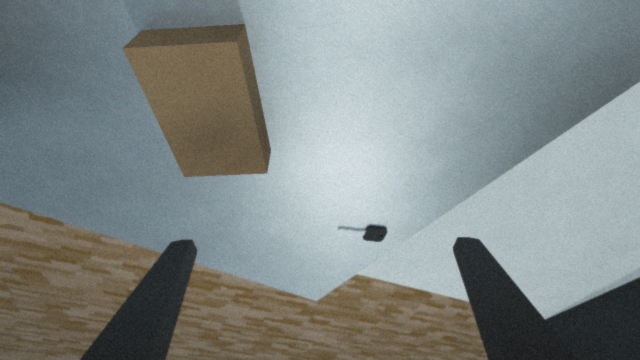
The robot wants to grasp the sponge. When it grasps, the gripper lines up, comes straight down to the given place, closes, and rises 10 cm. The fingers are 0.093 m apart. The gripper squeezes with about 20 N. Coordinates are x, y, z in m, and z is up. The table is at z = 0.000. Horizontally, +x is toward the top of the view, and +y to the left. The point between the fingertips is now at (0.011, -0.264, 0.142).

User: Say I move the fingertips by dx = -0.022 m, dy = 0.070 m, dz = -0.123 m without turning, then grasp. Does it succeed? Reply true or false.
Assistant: true

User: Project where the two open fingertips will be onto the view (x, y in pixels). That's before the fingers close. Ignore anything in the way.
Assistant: (151, 110) and (287, 109)

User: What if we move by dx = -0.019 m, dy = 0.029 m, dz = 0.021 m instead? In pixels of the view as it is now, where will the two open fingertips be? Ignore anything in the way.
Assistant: (111, 325) and (375, 324)

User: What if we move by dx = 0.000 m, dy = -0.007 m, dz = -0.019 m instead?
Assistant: (225, 205) and (458, 203)

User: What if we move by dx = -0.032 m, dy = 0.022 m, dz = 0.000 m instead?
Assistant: (164, 288) and (382, 286)

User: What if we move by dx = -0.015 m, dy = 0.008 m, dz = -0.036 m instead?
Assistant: (207, 199) and (405, 197)

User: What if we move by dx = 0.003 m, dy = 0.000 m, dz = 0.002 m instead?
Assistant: (190, 245) and (459, 243)

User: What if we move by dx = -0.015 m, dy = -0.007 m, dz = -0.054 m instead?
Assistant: (246, 172) and (429, 170)

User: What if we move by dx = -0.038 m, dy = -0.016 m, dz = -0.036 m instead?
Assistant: (264, 229) and (444, 227)
